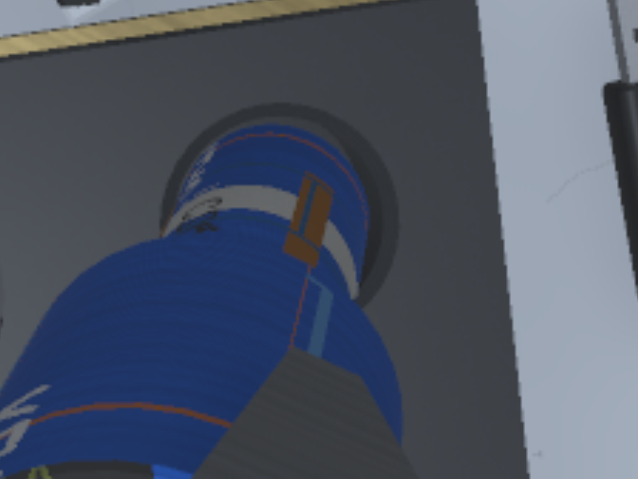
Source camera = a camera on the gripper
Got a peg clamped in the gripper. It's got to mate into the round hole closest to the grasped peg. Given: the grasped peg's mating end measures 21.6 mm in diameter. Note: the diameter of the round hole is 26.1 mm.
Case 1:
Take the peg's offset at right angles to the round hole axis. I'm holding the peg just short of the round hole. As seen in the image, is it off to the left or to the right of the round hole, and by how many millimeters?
To the left, 2 mm

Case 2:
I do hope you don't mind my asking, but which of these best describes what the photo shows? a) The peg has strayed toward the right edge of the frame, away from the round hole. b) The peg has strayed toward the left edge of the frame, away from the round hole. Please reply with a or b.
b

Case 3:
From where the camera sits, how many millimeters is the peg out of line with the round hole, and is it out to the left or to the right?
2 mm, to the left

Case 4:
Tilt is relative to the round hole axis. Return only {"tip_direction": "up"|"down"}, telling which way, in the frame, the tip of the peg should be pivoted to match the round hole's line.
{"tip_direction": "down"}

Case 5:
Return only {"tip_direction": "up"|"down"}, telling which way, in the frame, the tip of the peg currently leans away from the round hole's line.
{"tip_direction": "up"}

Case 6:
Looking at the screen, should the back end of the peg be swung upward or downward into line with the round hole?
upward

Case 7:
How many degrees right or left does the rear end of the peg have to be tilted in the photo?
12° right.

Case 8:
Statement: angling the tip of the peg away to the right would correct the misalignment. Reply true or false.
false

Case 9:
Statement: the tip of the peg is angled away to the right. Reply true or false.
true

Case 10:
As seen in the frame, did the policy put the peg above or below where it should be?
Above

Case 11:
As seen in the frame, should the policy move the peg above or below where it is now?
Below

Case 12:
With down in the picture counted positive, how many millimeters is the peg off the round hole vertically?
-3 mm
